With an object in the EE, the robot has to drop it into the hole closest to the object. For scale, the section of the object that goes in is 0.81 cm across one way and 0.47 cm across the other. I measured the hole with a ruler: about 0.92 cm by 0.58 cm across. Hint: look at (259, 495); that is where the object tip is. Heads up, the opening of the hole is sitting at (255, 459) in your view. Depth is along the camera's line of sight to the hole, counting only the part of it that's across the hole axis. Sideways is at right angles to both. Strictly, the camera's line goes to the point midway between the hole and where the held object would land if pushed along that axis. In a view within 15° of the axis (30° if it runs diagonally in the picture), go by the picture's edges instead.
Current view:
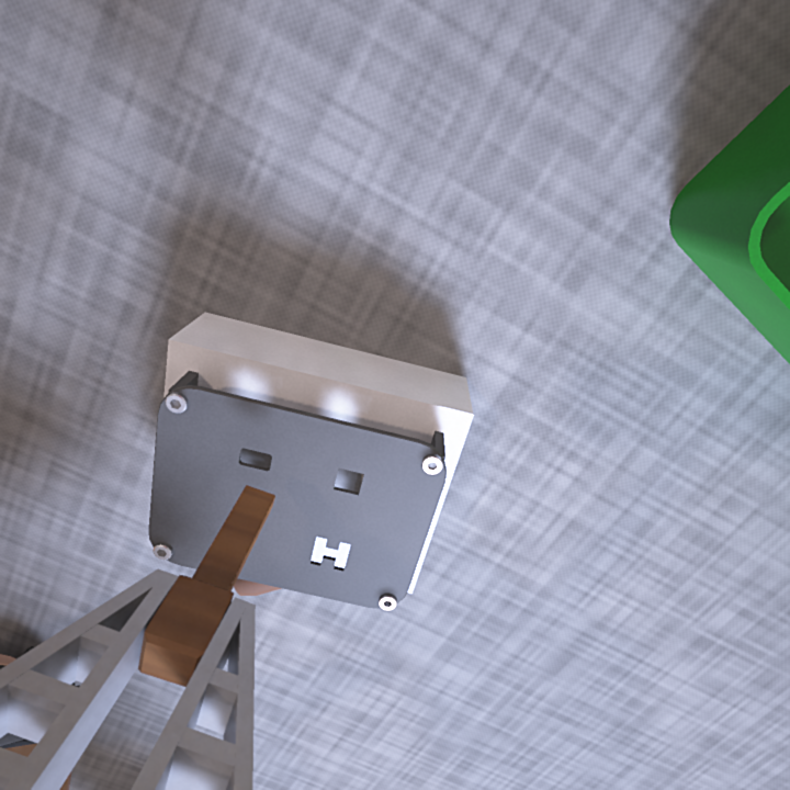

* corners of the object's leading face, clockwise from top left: (247, 485), (274, 494), (271, 505), (245, 496)
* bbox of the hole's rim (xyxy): [238, 447, 272, 471]
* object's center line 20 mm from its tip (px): (230, 550)
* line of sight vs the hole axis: 35 degrees
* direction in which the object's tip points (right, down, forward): [0.12, -0.46, 0.88]
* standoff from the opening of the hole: 17.2 mm
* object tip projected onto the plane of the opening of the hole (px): (275, 461)
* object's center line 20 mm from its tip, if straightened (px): (235, 546)
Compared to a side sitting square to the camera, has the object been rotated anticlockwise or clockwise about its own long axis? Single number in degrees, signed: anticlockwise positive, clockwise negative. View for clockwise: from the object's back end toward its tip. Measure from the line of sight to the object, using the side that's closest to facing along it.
9
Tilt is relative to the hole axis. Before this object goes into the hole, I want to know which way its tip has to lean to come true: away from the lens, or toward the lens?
Away from the lens
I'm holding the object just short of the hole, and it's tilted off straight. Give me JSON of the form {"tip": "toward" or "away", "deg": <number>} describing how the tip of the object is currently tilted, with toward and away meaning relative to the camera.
{"tip": "toward", "deg": 5}
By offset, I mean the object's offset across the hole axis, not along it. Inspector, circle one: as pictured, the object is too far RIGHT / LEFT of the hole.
Right
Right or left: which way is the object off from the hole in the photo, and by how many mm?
Right, 5.4 mm
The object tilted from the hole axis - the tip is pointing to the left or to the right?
right
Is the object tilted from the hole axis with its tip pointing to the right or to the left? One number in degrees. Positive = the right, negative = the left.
2
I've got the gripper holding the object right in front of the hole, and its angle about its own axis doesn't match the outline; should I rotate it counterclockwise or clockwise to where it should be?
Rotate it 5° counterclockwise.
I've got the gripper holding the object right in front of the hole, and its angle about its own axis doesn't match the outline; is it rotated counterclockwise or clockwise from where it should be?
It's rotated 5° clockwise from where it should be.
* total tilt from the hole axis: 6 degrees
